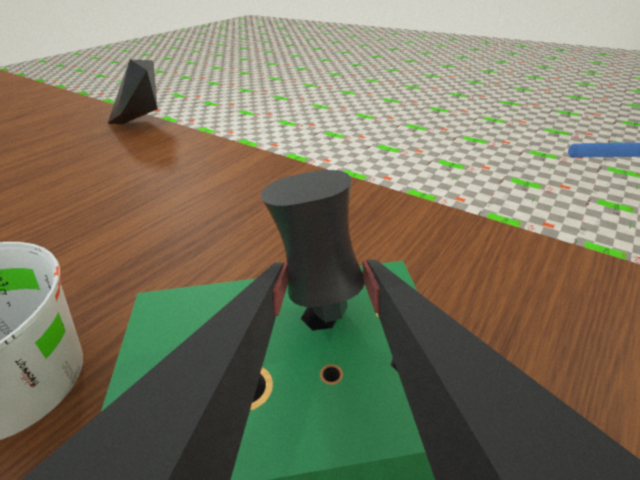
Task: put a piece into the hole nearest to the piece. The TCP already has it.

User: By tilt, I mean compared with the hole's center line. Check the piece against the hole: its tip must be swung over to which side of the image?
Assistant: Left
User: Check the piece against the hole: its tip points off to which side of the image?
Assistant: Right
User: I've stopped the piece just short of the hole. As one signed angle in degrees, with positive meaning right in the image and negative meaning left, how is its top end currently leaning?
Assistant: -8°
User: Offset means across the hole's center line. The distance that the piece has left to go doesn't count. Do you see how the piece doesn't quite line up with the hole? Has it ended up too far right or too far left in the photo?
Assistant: It's ended up too far right.
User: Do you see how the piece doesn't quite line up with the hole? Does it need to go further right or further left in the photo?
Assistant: It needs to go further left.
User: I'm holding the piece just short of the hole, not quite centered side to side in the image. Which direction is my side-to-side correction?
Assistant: Leftward.
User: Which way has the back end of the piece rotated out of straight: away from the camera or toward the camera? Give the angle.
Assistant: Away from the camera, 6°
